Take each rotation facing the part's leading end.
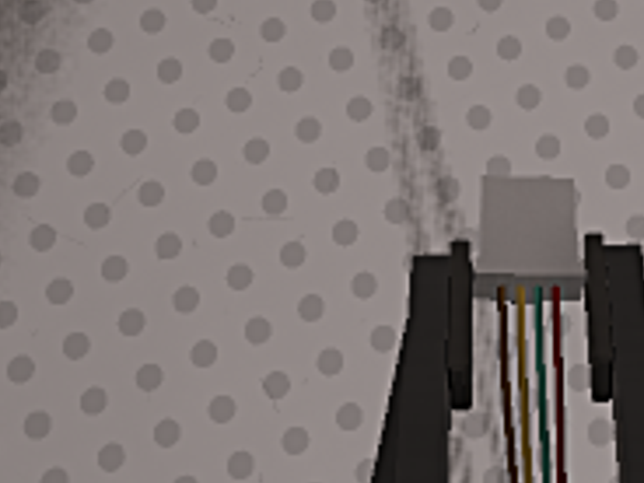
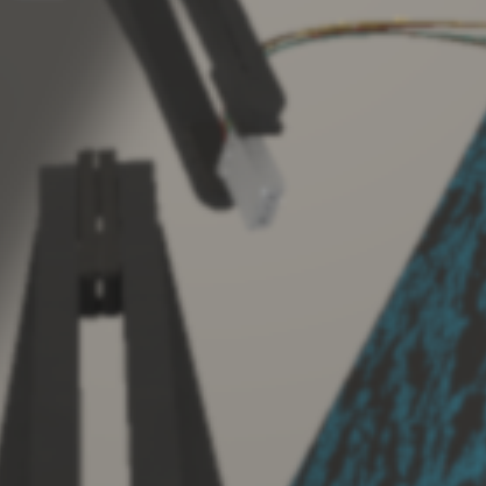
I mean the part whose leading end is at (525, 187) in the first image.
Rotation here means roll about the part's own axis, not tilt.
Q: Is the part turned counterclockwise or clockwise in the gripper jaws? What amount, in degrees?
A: 7° counterclockwise
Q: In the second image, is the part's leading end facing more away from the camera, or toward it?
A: toward
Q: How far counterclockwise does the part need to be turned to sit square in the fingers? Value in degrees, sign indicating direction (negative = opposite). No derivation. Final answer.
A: -7
